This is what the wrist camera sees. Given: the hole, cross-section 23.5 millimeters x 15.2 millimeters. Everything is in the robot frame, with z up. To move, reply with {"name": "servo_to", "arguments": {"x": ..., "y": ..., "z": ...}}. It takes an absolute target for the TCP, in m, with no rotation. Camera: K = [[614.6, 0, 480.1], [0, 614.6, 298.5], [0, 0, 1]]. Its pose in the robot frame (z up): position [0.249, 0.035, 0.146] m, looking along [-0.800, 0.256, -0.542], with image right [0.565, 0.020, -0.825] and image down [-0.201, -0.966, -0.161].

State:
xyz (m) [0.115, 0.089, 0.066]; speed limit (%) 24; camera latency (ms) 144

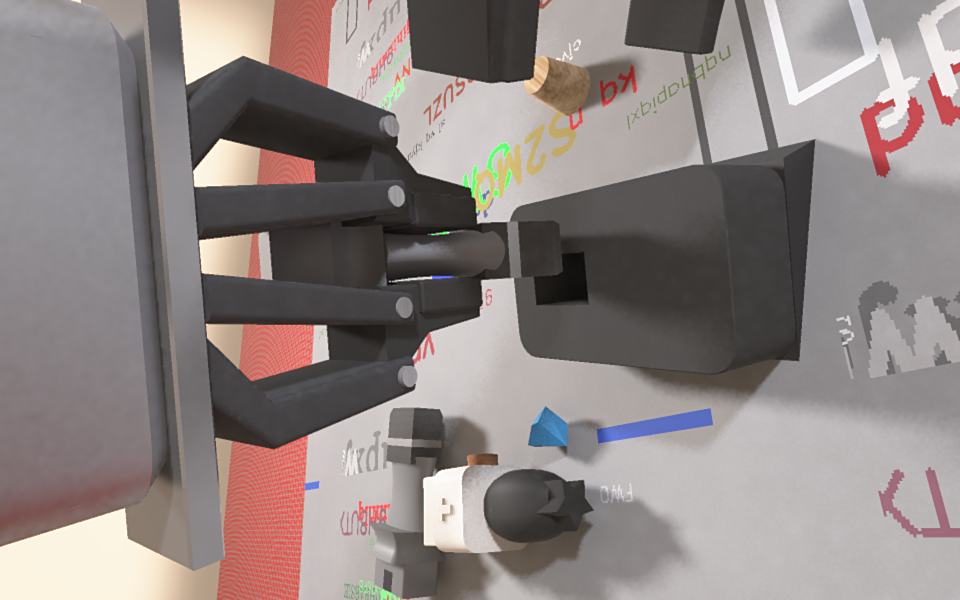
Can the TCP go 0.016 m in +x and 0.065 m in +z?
{"name": "servo_to", "arguments": {"x": 0.131, "y": 0.089, "z": 0.131}}
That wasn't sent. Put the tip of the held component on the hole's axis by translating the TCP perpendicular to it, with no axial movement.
{"name": "servo_to", "arguments": {"x": 0.111, "y": 0.081, "z": 0.064}}
